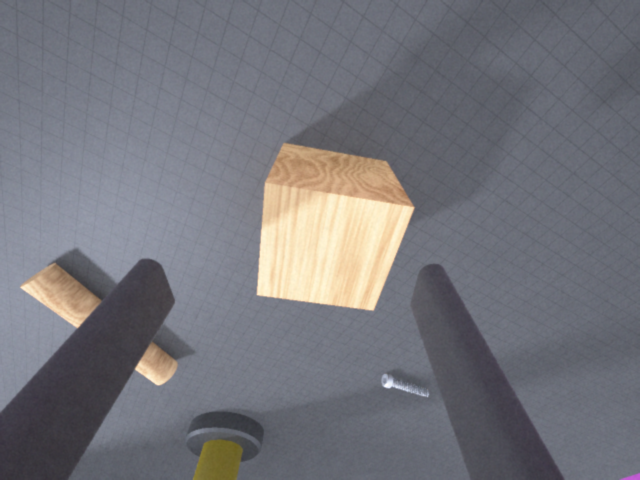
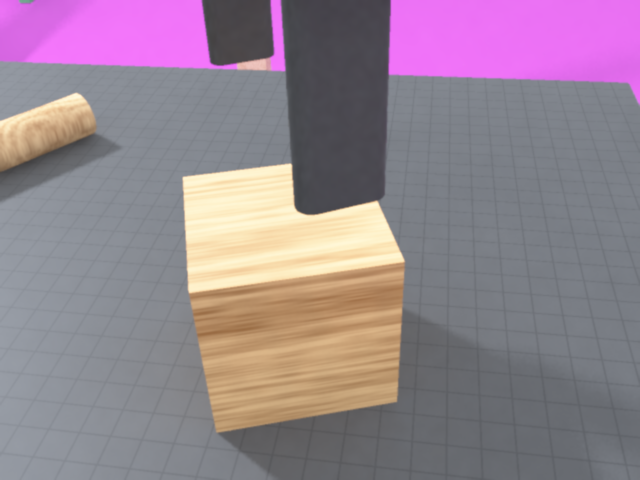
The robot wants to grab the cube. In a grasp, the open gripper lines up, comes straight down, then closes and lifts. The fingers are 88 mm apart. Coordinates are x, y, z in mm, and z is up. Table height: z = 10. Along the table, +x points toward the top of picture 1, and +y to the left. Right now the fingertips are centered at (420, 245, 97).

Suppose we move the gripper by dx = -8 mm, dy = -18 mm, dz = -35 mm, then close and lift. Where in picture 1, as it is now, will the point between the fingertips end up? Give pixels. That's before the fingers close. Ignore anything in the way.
(336, 248)

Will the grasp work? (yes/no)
yes

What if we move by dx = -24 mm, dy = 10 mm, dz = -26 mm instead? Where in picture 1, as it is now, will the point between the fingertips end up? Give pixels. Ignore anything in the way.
(279, 286)

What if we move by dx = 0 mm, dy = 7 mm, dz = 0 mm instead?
(271, 286)

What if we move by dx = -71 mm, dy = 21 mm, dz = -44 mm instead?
(271, 322)

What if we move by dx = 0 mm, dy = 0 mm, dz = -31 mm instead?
(298, 239)

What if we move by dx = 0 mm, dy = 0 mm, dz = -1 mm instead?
(292, 284)

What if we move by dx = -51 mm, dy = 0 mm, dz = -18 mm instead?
(300, 337)

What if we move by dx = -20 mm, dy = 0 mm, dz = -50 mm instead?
(302, 251)

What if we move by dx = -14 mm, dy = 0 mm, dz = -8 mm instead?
(295, 298)
